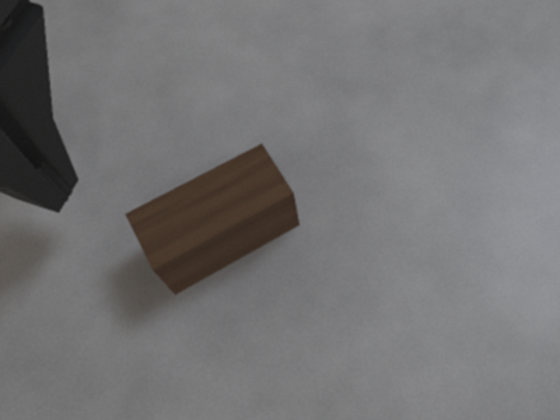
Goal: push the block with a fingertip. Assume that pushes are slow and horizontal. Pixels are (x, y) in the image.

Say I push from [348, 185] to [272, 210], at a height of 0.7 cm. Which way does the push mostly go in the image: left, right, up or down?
left

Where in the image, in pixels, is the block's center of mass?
[218, 219]

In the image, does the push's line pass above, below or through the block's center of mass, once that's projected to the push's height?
Through it

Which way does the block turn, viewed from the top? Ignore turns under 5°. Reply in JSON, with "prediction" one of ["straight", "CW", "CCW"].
{"prediction": "straight"}
